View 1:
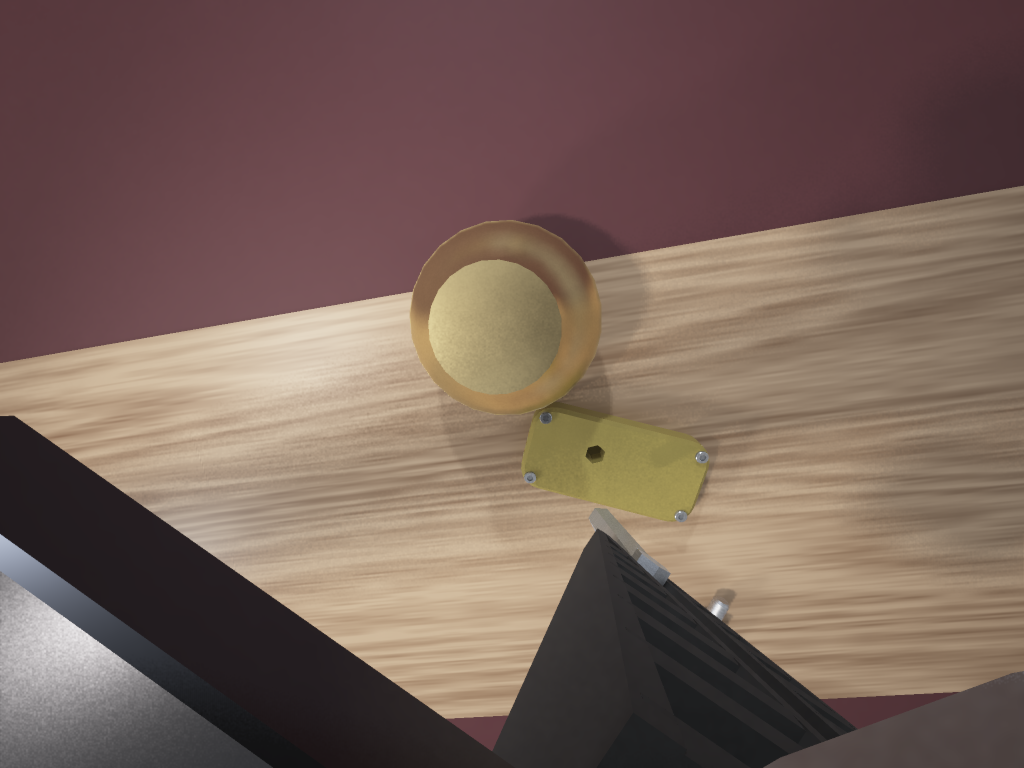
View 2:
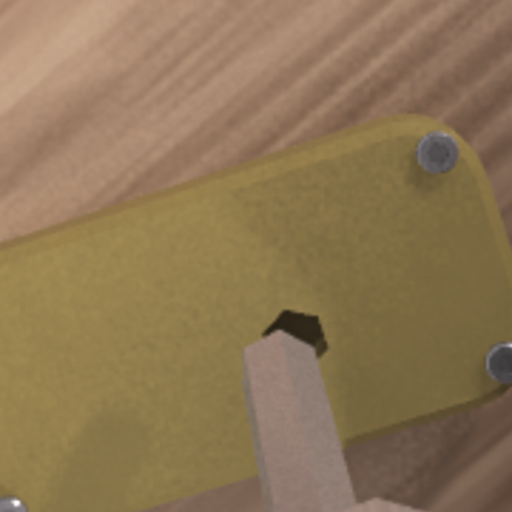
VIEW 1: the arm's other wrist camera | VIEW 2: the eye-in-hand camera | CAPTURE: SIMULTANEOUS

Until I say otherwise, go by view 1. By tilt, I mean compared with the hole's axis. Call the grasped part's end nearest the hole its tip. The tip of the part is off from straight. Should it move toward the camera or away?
toward

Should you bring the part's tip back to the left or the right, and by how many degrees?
The right, 7°

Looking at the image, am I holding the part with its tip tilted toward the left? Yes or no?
Yes

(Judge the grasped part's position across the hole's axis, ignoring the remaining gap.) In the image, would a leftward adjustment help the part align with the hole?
No

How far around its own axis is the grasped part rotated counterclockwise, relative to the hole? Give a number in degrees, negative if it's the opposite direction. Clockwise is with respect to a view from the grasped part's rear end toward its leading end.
-20

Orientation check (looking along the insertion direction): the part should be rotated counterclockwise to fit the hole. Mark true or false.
True

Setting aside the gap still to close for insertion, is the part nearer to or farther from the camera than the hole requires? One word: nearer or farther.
farther

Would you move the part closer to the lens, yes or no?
Yes
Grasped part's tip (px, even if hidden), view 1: (600, 518)
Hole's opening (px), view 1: (595, 454)
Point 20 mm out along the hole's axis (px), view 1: (599, 472)
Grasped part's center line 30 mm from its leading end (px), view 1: (616, 540)
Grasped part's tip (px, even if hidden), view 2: (277, 363)
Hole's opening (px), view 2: (295, 341)
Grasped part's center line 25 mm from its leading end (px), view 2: (307, 495)
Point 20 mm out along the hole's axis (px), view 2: (297, 378)
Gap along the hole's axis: 44 mm
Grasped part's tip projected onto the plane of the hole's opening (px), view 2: (277, 284)
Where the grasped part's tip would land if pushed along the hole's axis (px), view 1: (590, 470)
